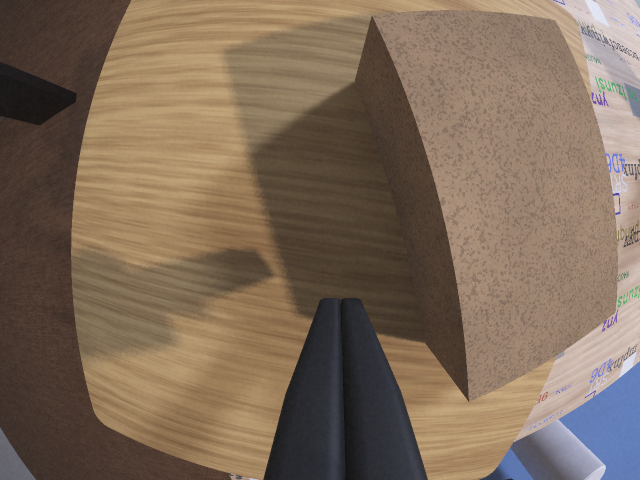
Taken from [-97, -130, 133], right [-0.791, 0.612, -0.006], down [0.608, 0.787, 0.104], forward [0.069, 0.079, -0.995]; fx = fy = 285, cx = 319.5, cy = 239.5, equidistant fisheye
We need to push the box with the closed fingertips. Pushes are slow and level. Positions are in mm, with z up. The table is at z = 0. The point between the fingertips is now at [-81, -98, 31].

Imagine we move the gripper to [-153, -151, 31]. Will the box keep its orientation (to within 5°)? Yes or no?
No

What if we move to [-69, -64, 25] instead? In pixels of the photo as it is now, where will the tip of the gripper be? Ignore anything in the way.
[361, 372]

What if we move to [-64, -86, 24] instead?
[323, 344]
